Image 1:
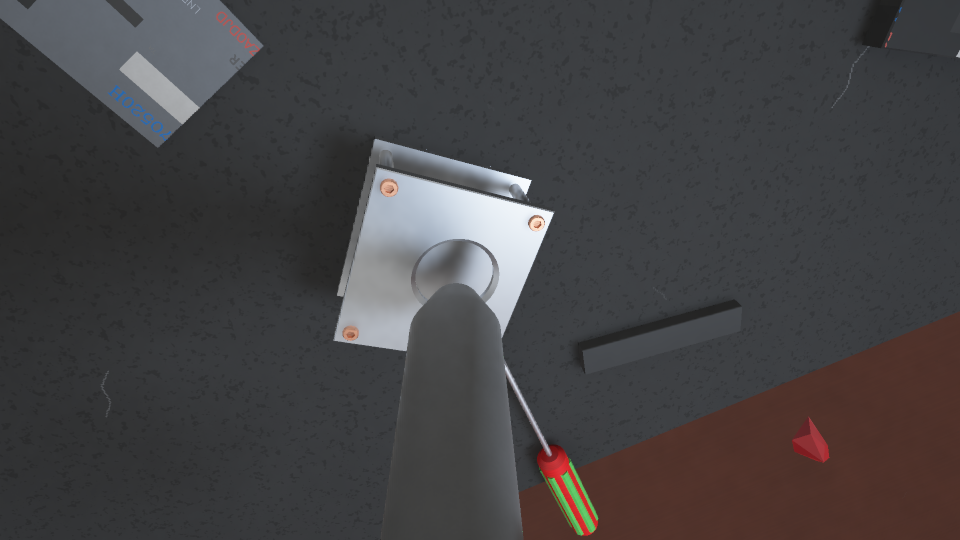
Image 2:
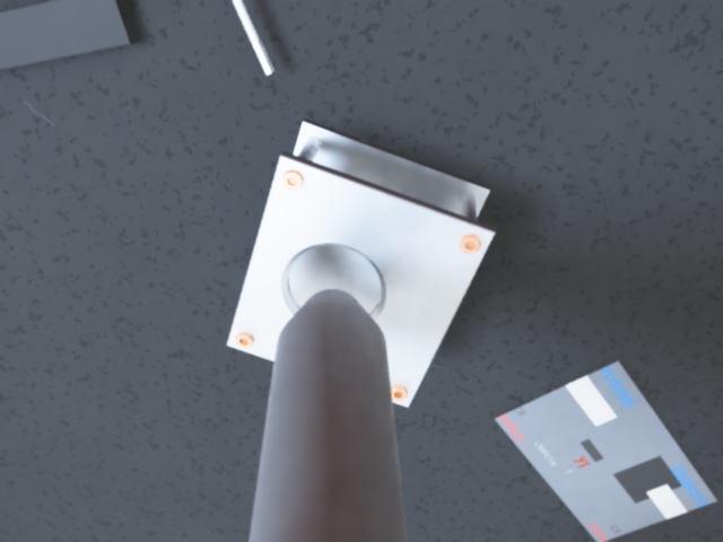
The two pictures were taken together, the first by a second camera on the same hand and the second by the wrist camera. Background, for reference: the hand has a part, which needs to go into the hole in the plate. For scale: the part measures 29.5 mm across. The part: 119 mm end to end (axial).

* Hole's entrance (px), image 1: (455, 278)
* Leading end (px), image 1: (455, 304)
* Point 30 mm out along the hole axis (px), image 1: (468, 325)
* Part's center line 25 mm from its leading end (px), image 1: (455, 348)
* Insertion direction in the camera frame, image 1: [-0.18, -0.49, 0.85]
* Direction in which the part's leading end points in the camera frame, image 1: [-0.03, -0.49, 0.87]
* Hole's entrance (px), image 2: (333, 290)
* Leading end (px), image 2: (332, 314)
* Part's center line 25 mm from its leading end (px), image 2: (331, 367)
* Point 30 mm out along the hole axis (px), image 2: (315, 347)
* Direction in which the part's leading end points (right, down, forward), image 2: [-0.03, -0.49, 0.87]
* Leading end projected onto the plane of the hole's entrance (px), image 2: (340, 287)
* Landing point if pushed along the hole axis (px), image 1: (450, 282)

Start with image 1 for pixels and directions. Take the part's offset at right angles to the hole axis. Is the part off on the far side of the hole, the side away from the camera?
Yes

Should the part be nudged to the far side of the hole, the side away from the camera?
No

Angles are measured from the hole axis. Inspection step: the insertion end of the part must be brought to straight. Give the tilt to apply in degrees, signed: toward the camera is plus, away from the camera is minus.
2.2°

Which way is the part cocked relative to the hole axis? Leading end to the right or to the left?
Right

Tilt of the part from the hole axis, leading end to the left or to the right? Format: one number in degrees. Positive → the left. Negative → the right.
-8.4

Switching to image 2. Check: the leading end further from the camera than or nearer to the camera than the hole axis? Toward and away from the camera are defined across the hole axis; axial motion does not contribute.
Nearer

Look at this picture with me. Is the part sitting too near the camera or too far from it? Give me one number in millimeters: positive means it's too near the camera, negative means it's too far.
+1.7 mm
